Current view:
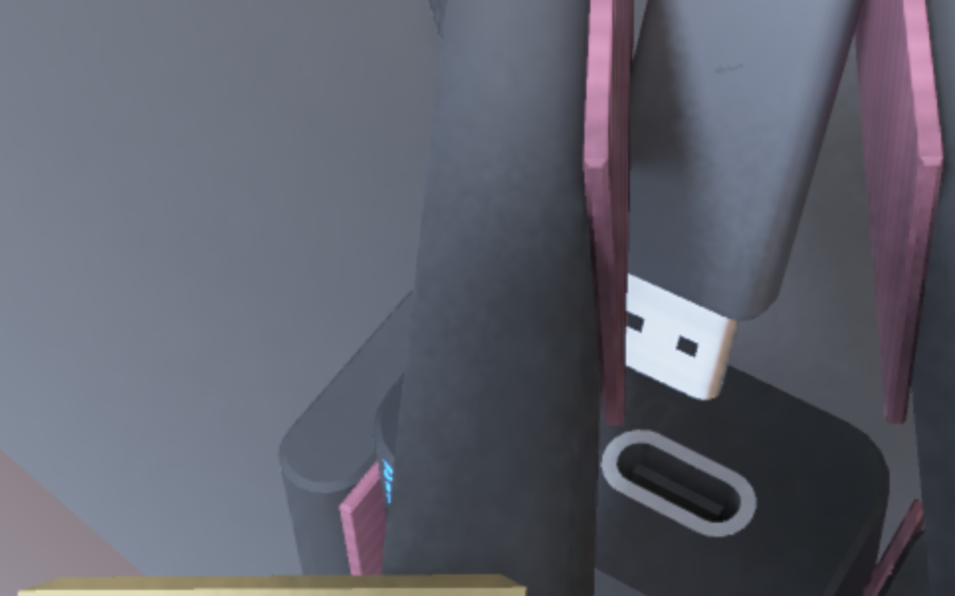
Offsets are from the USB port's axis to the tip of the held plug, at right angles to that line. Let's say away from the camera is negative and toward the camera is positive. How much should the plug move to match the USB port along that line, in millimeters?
-1.6 mm

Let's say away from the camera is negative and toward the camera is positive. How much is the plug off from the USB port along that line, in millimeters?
+1.6 mm

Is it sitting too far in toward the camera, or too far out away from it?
Too far in toward the camera

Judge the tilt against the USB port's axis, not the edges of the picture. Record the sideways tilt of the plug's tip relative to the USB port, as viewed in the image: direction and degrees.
Left, 10°

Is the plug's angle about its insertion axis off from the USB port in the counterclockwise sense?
Yes.

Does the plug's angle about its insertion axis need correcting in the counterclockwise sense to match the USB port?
No.

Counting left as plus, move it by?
-1.6 mm

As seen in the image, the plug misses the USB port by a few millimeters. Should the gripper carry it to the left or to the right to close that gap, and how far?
To the right, 1.6 mm

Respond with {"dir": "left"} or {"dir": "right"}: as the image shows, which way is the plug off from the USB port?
{"dir": "left"}

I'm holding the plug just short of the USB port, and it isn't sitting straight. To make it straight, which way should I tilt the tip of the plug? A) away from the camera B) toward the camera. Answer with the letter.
A
